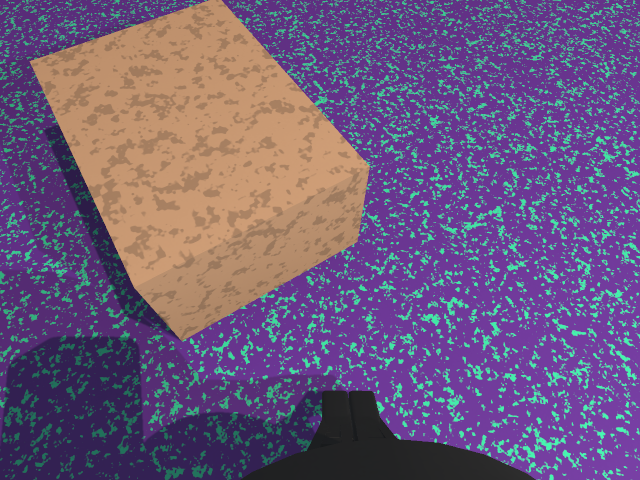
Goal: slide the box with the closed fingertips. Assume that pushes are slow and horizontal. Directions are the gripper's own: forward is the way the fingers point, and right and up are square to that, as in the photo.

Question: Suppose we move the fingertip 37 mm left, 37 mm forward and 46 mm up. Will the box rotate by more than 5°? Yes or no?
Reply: No
